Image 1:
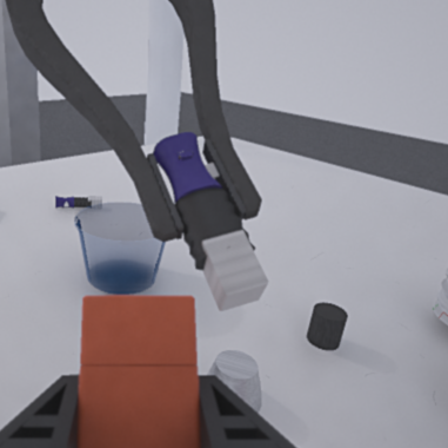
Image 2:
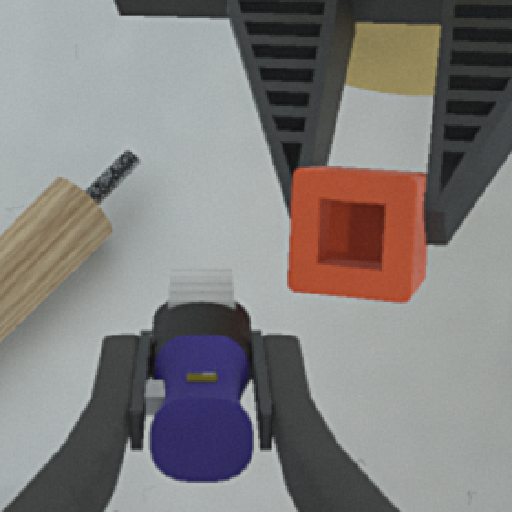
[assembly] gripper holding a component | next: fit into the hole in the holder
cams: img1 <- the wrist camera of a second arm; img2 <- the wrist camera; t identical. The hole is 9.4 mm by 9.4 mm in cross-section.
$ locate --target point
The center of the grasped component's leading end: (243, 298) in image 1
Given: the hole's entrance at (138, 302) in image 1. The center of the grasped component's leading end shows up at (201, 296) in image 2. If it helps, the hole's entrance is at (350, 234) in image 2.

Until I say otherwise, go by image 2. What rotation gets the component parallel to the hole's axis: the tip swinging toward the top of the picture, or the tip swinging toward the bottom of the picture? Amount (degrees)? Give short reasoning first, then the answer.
Tip at (201, 296)
30 mm back along its center line: (201, 392)
If it were straight, that would be at (131, 328)
The difference has a component of 62.8 px toward the bottom of the picture
At about 8.4 px/mm, that's 62.8 / 8.4 = 7.5 mm
Its rear end leans asin(7.5 / 30) = 14° that way, so its tip points toward the top of the picture
=> Down, 14°
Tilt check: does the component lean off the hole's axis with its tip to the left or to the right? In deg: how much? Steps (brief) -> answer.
Tip at (201, 296)
30 mm back along its center line: (201, 392)
If it were straight, that would be at (131, 328)
The difference has a component of 64.6 px to the right
At about 7.87 px/mm, that's 64.6 / 7.87 = 8.2 mm
Its rear end leans asin(8.2 / 30) = 16° that way, so its tip points to the left
=> Left, 16°
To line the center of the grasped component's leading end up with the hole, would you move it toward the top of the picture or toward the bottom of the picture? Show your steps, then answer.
Tip at (201, 296), hole at (350, 234)
Gap along the axis ≈ 2.4 mm
Pushed straight in, it lands at (206, 294)
Its miss has a component of 64.2 px toward the bottom of the picture
Scale that way ≈ 6.87 px/mm
Offset = 64.2 / 6.87 = 9.3 mm
=> Up
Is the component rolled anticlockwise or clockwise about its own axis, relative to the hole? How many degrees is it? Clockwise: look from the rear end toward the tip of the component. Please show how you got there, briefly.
Across its tip, its midline runs from (172, 296) to (230, 296)
Matched to the hole, that would run from (172, 296) to (230, 297)
So it's rolled about 1° anticlockwise
=> Anticlockwise, 1°
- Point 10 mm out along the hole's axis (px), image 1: (138, 247)
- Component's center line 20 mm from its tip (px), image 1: (207, 217)
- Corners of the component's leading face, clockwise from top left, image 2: (172, 269), (230, 269), (230, 323), (172, 323)
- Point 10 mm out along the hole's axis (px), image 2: (339, 240)
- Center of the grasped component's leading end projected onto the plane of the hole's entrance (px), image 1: (244, 310)
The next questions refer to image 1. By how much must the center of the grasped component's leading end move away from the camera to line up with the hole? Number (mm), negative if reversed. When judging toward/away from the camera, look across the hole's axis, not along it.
-13.2
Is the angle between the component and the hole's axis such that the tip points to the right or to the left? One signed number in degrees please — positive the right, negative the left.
18
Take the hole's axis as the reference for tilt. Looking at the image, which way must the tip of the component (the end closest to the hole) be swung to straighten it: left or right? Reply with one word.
left
